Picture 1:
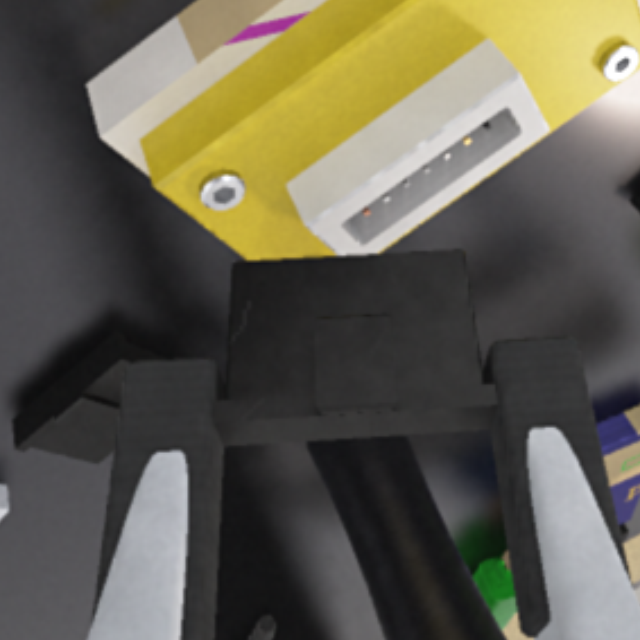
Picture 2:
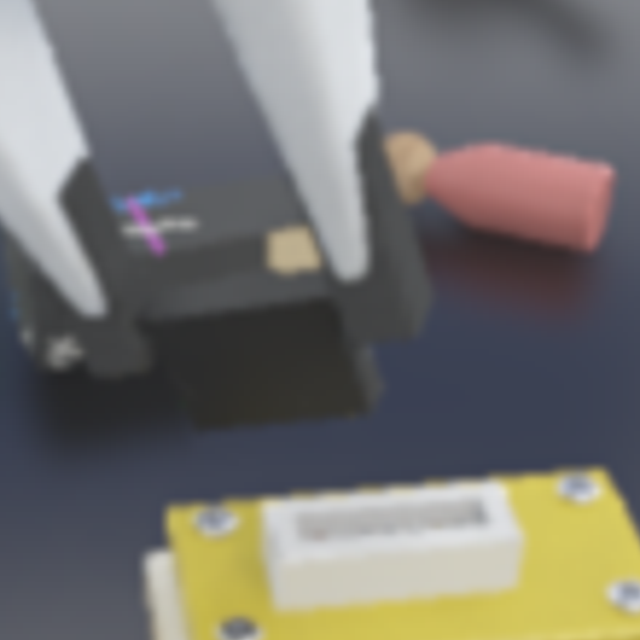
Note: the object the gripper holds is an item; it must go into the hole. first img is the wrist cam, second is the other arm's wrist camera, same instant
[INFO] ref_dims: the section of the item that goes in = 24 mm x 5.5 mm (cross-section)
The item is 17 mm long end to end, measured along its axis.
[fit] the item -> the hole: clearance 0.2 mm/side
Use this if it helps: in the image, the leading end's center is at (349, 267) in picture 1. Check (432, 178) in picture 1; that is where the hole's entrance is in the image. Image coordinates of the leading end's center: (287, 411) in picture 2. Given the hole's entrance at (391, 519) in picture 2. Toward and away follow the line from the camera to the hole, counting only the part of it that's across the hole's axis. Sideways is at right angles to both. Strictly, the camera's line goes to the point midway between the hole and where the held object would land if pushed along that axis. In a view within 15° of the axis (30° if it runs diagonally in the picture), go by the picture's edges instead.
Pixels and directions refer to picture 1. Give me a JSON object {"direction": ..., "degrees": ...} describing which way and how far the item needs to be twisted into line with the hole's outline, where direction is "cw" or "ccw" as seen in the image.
{"direction": "ccw", "degrees": 27}

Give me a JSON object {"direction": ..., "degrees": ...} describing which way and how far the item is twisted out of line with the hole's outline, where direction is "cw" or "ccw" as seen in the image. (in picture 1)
{"direction": "cw", "degrees": 27}

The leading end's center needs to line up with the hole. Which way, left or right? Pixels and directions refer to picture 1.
right

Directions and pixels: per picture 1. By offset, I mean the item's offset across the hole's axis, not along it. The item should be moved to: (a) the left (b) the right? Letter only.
b

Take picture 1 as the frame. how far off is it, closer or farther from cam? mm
closer, 7 mm

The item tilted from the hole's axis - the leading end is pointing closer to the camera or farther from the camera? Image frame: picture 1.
closer
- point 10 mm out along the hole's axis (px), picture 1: (469, 234)
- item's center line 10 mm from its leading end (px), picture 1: (353, 354)
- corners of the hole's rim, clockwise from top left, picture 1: (339, 225), (507, 105), (523, 132), (362, 247)
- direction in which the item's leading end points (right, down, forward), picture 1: [-0.07, -0.80, 0.60]
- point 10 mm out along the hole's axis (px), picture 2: (397, 450)
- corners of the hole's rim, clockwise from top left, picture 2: (291, 513), (481, 496), (493, 524), (299, 542)
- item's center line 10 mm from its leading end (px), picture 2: (259, 344)
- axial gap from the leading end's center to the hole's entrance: 0.011 m
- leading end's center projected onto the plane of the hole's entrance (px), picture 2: (285, 486)
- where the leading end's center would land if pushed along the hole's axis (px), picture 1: (315, 199)
